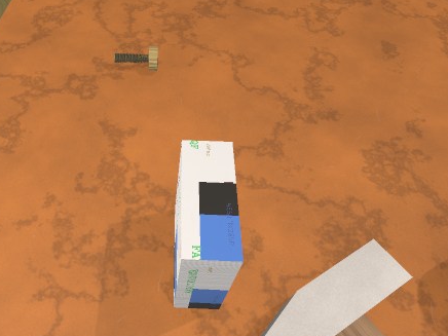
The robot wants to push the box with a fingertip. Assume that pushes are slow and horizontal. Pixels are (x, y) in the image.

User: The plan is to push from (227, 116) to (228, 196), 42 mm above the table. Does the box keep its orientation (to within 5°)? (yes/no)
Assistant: no
